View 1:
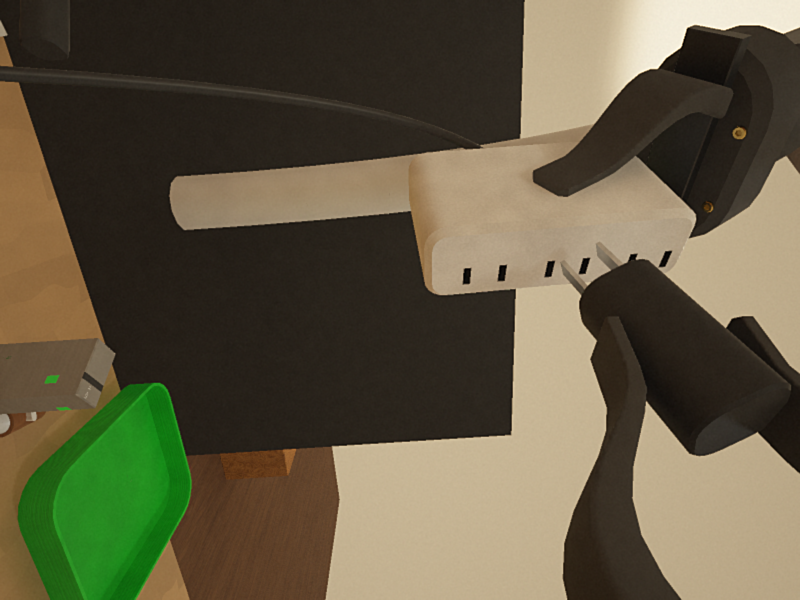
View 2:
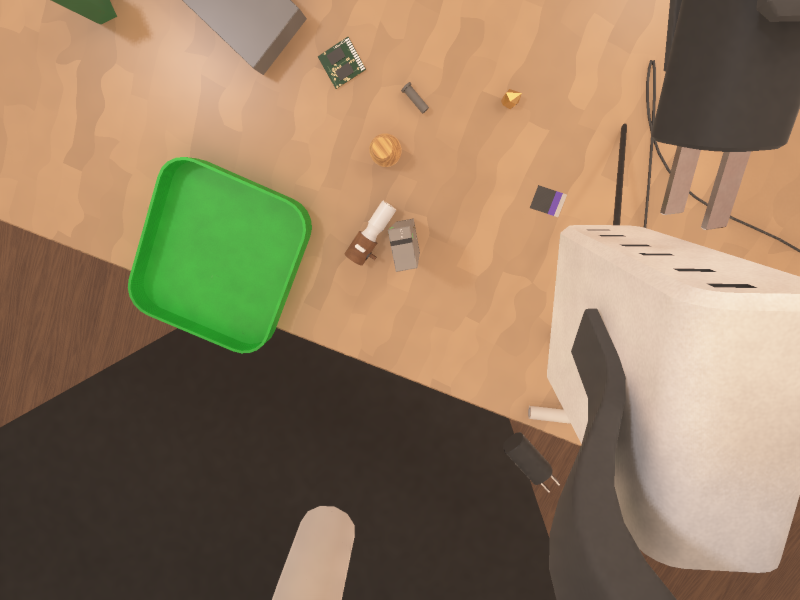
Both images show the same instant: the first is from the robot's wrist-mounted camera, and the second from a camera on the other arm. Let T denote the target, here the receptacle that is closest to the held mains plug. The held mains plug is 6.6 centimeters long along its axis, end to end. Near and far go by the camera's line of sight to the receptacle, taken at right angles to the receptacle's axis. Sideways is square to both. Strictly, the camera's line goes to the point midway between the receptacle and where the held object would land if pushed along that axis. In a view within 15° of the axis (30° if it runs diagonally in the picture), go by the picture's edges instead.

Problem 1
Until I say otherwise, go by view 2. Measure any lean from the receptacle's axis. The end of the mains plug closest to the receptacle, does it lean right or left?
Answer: It leans left.

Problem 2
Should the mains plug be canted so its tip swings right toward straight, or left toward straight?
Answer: Right

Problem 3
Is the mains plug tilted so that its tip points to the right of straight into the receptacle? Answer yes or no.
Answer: no

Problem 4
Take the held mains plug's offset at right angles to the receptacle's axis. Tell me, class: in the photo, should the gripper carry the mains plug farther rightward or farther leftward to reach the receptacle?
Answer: It should carry it farther leftward.

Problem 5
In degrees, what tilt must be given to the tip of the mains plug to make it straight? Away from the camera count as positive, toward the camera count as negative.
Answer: -10°
